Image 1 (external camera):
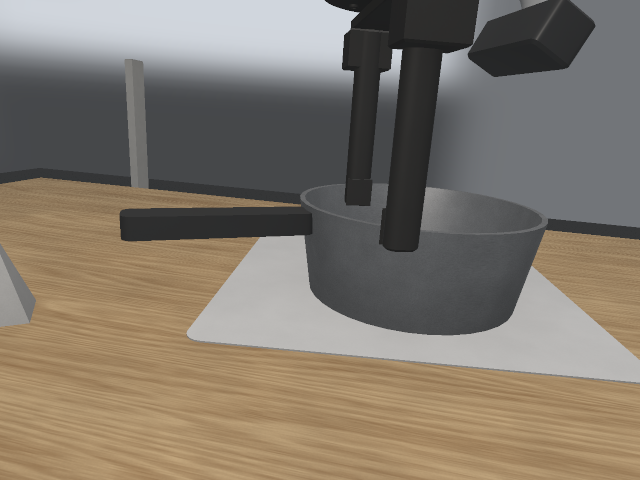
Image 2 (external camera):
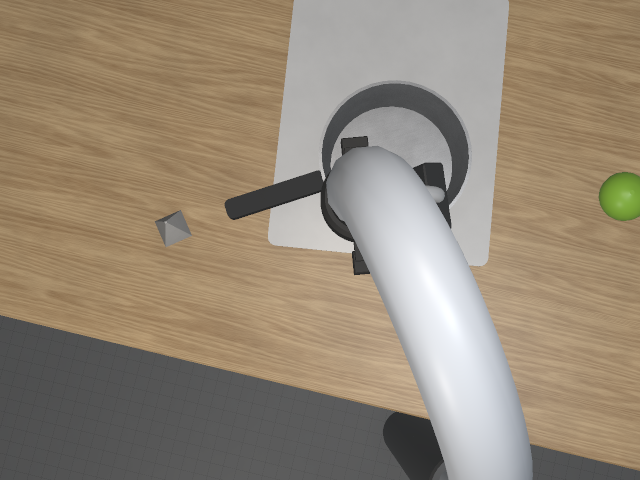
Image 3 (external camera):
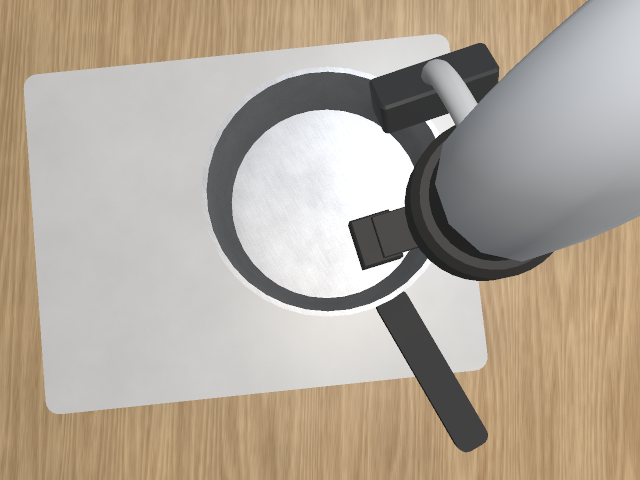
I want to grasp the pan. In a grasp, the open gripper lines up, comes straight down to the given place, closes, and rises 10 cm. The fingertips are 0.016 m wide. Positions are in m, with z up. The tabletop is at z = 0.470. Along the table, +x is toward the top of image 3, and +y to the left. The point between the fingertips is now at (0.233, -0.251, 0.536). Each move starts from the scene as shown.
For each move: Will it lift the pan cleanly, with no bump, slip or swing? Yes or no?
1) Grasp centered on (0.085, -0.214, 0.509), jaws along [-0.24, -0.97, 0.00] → No
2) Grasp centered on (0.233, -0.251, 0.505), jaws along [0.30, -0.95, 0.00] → No
